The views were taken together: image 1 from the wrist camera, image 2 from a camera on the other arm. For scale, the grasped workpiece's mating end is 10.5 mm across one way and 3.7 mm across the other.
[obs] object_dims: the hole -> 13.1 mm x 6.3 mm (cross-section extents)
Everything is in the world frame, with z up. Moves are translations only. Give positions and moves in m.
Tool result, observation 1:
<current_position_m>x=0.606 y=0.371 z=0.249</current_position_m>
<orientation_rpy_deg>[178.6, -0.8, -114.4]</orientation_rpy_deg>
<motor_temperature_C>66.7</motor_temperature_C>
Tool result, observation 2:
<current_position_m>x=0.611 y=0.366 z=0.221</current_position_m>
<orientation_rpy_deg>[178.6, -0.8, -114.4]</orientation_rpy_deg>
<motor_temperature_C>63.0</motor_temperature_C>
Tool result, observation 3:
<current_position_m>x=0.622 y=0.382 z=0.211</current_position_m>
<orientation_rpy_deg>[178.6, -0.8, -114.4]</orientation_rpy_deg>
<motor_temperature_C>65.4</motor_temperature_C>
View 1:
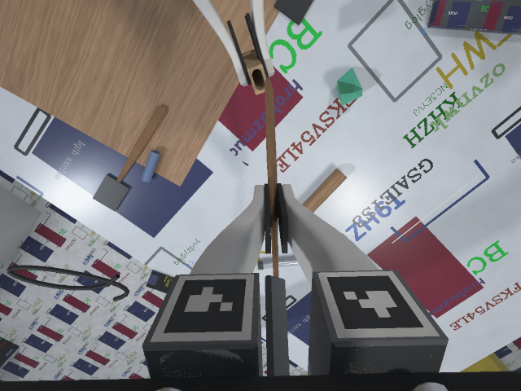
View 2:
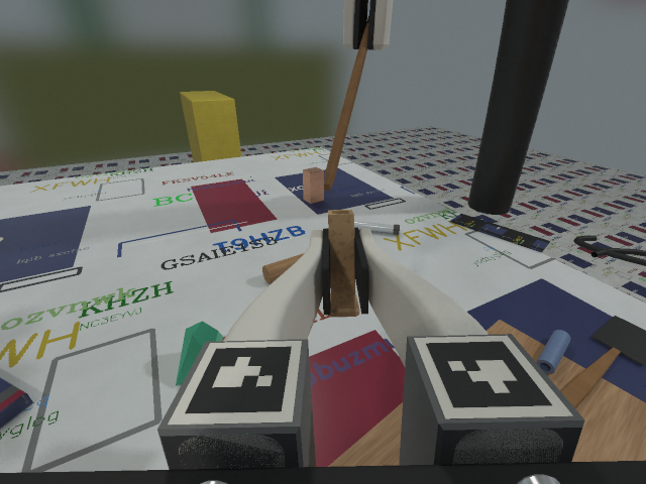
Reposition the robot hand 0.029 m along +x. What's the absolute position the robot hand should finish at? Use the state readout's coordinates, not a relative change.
x=0.651 y=0.382 z=0.211
